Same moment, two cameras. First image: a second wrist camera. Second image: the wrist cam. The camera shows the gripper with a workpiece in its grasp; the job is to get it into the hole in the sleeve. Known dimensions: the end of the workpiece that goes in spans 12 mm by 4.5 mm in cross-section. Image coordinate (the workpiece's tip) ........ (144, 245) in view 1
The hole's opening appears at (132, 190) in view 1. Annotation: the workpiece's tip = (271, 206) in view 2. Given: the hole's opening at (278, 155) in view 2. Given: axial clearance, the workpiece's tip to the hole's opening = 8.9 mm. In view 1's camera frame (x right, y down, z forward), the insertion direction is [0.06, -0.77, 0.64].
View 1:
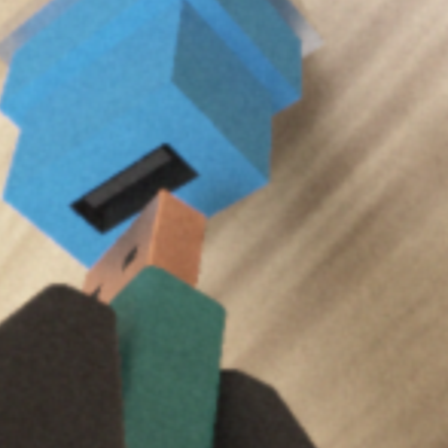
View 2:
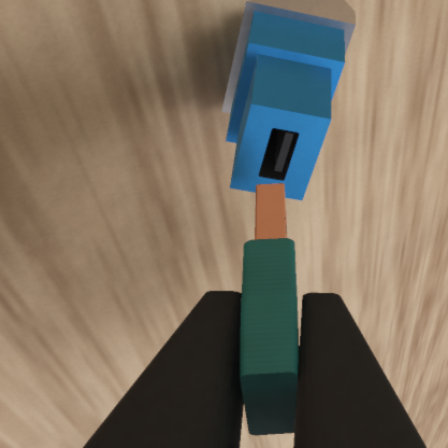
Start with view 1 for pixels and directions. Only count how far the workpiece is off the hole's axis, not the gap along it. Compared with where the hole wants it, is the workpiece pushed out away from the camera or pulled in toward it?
Pulled in
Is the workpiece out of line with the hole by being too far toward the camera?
Yes
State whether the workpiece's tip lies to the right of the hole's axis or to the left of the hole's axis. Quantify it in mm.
Right, 1.7 mm
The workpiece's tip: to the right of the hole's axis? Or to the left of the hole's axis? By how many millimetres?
Right, 1.7 mm
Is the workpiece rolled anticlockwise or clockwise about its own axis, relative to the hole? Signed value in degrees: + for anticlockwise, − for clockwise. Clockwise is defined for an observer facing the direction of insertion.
14
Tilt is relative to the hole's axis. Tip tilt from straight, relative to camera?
3° away from the camera.
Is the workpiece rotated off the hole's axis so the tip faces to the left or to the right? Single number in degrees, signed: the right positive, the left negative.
3
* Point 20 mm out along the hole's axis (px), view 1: (106, 360)
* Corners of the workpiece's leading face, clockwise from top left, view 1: (163, 186), (208, 216), (128, 299), (84, 273)
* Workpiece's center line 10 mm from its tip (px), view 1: (127, 329)
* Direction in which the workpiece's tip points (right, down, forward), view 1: [0.10, -0.72, 0.68]
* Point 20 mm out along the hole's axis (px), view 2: (270, 255)
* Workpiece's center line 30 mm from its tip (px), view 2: (271, 397)
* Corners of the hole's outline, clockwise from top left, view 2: (272, 127), (299, 132), (284, 181), (258, 176)
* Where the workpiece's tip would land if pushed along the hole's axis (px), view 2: (275, 165)
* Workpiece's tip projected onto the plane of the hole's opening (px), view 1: (154, 176)
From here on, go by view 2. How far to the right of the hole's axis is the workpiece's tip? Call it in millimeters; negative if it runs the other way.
-0.3
